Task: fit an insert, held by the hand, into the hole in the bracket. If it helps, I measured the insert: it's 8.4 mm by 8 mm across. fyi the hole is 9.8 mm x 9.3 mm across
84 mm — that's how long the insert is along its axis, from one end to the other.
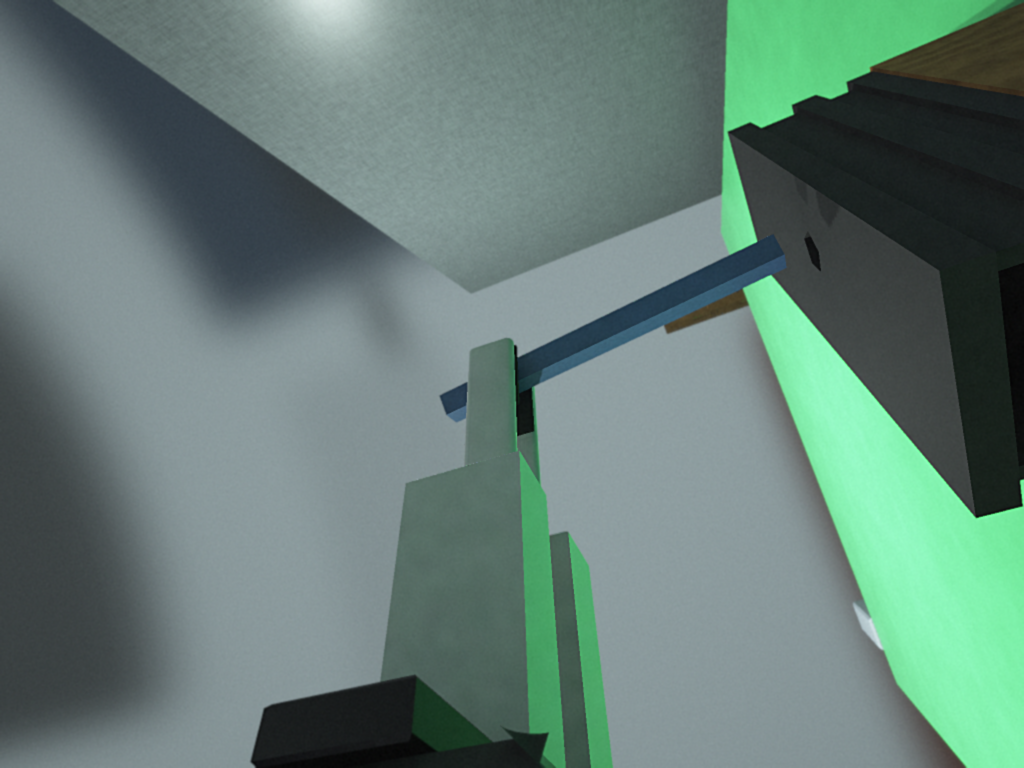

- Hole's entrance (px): (812, 251)
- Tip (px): (777, 249)
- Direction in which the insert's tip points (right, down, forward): [0.88, -0.42, -0.23]
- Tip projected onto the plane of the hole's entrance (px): (813, 236)
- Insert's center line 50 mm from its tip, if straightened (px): (565, 328)
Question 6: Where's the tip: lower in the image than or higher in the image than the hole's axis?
Higher
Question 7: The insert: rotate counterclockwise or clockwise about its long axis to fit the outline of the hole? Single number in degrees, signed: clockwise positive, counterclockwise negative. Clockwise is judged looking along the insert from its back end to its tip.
-14
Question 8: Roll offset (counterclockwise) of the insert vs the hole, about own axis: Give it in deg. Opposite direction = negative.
-14
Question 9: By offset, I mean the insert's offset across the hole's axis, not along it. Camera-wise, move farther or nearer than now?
Farther
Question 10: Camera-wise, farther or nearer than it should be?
Nearer
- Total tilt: 6°
